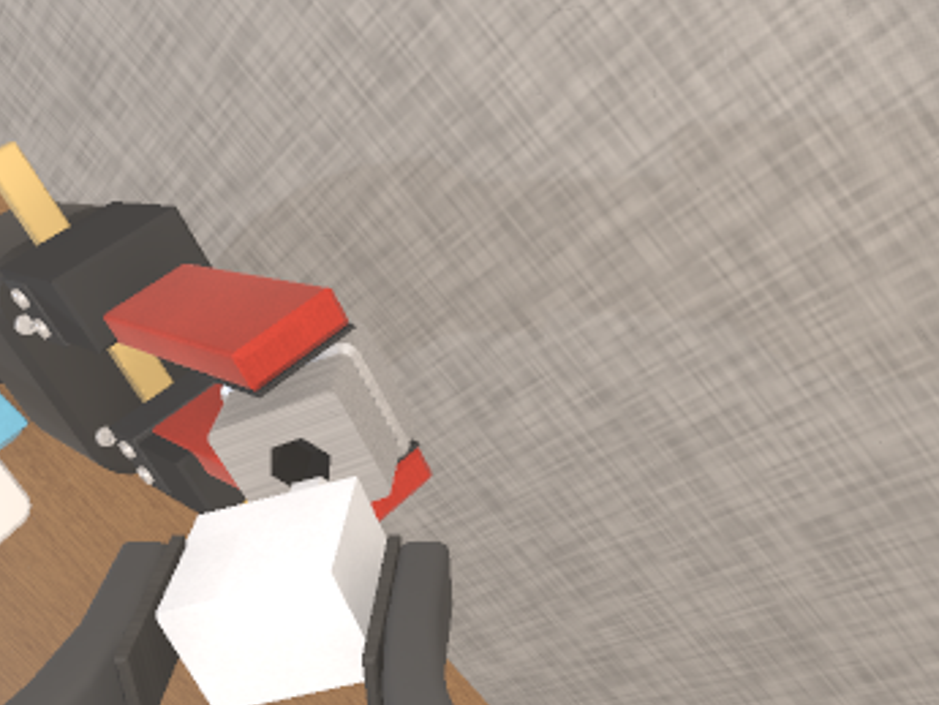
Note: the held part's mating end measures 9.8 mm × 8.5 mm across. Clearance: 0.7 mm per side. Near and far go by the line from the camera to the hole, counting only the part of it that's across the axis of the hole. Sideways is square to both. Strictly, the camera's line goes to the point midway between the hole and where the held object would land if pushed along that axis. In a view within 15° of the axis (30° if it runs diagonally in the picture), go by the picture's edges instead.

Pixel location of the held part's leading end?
(317,499)

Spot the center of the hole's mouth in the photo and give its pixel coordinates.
(300,465)

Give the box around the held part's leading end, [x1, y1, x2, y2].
[291, 477, 343, 520]

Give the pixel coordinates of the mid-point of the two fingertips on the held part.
(292,570)

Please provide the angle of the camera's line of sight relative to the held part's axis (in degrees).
38.3°

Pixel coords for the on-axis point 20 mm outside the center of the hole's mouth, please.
(274,540)

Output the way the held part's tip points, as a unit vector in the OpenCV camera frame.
[0.00, -0.51, 0.86]

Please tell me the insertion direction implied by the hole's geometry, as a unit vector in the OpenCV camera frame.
[0.00, -0.51, 0.86]

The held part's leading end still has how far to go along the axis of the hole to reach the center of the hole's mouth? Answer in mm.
8.3 mm

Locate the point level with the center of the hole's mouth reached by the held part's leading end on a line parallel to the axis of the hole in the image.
(326,470)

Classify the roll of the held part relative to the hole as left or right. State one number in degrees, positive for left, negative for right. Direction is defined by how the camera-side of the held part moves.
-5.0

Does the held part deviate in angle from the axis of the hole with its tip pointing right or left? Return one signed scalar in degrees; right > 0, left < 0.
0.0
